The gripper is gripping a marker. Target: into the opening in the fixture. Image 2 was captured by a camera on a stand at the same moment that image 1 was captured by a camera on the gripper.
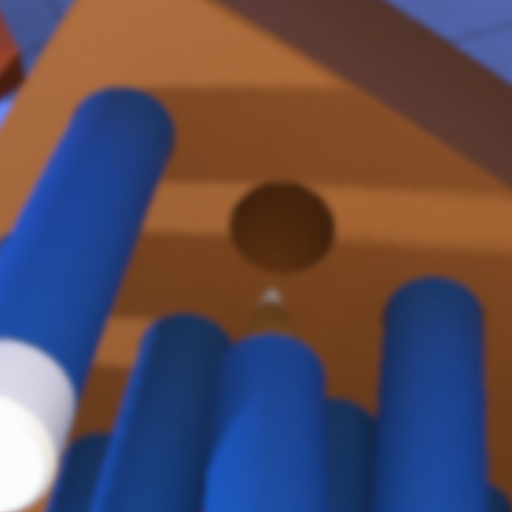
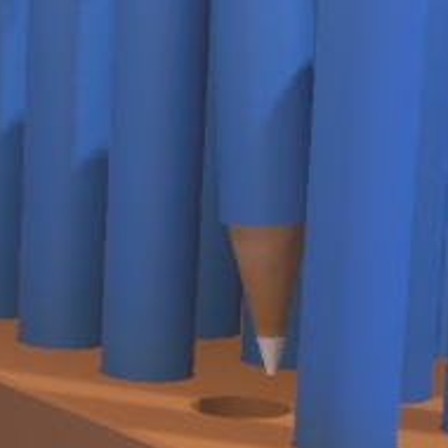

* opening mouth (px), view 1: (282, 228)
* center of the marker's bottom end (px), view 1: (271, 293)
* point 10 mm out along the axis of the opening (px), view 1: (274, 264)
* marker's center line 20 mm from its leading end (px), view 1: (269, 374)
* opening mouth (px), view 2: (240, 407)
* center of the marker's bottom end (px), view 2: (271, 373)
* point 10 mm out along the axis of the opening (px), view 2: (244, 336)
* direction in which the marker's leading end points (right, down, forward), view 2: [0.03, 0.98, 0.22]
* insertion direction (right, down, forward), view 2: [-0.04, 0.97, 0.26]
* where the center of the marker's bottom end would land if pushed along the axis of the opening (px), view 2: (270, 398)
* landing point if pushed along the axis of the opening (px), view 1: (274, 280)
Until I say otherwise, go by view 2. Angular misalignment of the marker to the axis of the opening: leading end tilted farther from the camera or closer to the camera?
closer
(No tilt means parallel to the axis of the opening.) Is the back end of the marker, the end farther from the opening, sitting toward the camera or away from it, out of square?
Away from it
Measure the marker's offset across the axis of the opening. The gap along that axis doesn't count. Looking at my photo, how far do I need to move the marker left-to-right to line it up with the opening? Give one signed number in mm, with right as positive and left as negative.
-4.1 mm
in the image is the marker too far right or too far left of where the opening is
too far right
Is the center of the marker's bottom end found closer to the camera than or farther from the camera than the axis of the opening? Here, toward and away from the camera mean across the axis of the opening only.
farther
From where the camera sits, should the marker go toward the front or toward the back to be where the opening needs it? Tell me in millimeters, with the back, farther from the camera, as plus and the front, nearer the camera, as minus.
-7.0 mm
